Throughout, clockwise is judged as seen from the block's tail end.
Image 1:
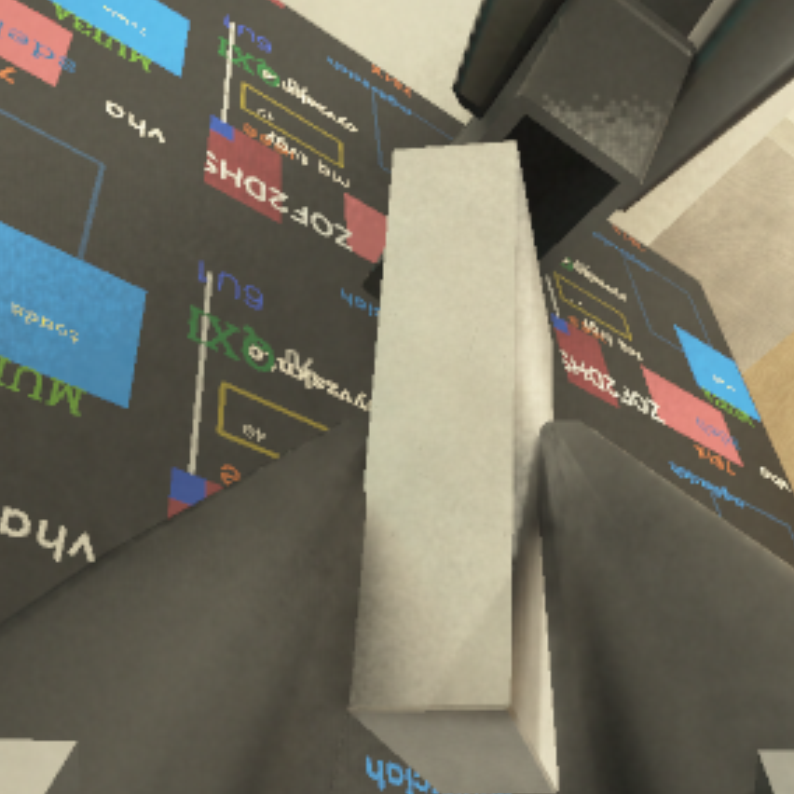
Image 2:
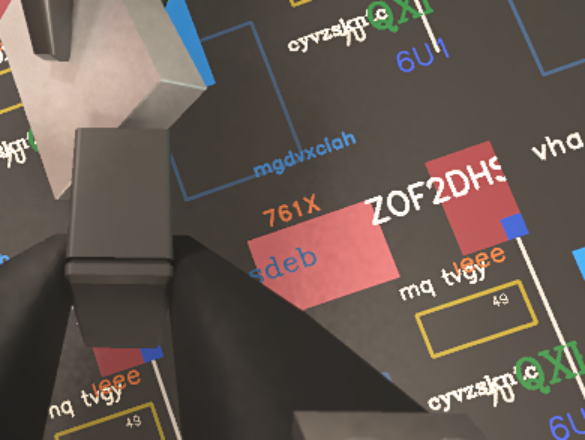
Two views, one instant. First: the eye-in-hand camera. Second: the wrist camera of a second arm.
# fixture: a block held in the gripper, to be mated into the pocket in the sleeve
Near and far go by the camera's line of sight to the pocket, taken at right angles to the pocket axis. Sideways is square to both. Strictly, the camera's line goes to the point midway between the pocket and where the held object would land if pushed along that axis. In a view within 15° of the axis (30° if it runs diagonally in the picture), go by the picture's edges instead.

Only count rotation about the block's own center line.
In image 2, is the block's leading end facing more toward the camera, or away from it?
toward
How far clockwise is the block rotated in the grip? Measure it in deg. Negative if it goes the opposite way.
-8
